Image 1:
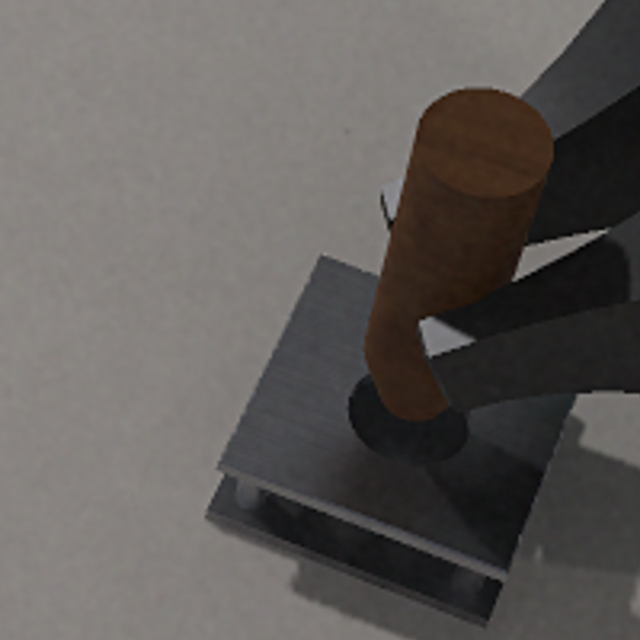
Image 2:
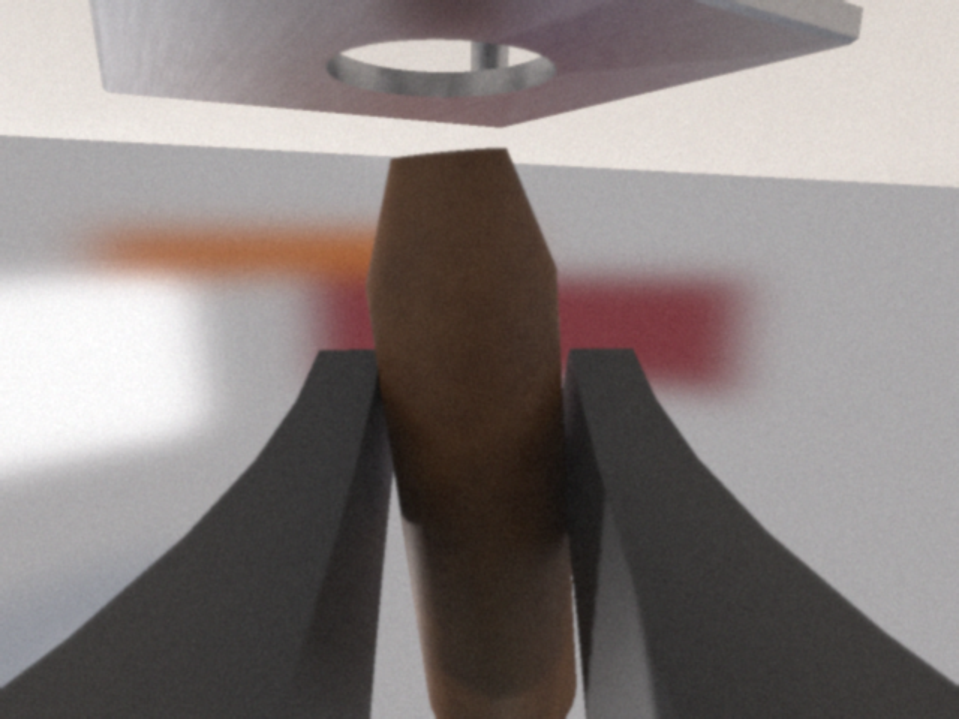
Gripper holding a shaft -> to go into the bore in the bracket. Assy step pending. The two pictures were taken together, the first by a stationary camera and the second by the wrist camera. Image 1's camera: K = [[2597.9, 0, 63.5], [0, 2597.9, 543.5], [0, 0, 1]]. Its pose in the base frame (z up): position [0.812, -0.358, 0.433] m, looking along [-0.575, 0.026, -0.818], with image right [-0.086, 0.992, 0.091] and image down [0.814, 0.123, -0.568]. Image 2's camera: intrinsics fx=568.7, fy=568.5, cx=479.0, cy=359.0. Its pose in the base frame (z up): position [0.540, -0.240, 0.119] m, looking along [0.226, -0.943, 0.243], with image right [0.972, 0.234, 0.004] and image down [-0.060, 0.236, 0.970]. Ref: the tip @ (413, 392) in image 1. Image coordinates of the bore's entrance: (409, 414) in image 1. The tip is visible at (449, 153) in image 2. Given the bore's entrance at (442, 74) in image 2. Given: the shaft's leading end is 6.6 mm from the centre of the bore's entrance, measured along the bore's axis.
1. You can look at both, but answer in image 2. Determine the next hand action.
Tilt the shaft's rear end 5° left and 4° to the near side, pivoting on its tip. Move the shaft 0.9 mm to the near side. Then slide it straight in.
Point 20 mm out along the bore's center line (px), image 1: (435, 336)
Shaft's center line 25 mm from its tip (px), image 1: (439, 302)
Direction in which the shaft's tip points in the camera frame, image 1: [-0.04, 0.49, 0.87]
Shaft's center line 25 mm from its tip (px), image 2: (473, 399)
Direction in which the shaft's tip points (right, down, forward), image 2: [-0.09, -0.95, -0.31]
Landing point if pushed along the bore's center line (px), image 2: (447, 76)
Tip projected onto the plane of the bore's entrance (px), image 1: (405, 417)
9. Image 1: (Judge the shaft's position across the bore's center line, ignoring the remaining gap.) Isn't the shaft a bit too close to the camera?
Yes
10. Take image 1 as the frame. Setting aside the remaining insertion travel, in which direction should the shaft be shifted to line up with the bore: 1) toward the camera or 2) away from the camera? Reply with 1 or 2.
2
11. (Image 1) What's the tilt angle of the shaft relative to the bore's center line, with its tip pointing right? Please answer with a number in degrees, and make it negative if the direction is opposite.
1
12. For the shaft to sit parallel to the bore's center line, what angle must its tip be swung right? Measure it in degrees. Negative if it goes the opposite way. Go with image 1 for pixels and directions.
-1
